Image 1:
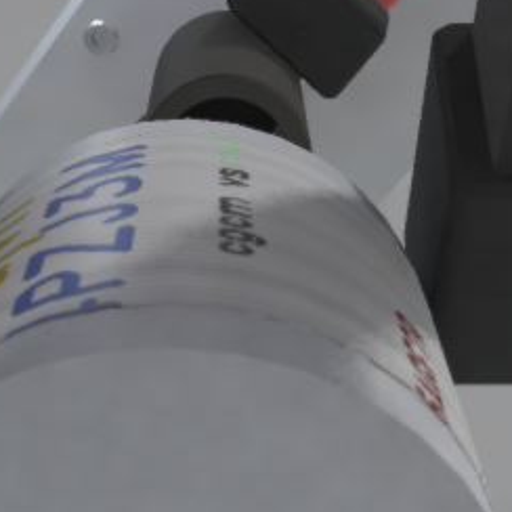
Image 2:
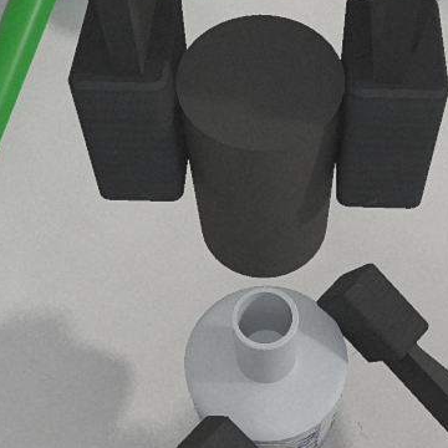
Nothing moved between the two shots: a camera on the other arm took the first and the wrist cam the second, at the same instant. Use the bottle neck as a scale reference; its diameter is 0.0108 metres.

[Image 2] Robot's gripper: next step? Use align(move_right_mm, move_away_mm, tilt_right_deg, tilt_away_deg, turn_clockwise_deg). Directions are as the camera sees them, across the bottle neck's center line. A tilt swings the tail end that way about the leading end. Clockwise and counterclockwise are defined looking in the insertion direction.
align(-0.3, -3.0, 0, 0, 0)
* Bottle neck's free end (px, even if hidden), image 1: [194, 244]
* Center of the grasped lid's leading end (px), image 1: [225, 165]
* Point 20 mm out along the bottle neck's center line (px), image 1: [198, 162]
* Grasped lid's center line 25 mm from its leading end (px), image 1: [226, 95]
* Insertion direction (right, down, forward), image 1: [0.01, 0.57, -0.82]
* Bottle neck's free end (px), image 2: [264, 317]
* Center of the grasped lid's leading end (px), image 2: [264, 222]
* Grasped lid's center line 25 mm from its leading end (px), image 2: [260, 97]
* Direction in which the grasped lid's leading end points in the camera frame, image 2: [0.00, 0.39, 0.92]
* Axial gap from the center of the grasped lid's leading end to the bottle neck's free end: 25.3 mm
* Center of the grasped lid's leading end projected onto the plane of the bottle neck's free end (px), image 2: [266, 299]
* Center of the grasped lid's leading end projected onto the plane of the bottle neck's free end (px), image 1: [226, 267]
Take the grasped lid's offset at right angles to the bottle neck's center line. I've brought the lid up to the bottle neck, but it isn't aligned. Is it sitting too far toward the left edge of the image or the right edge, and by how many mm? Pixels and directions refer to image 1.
The right edge, 2.5 mm
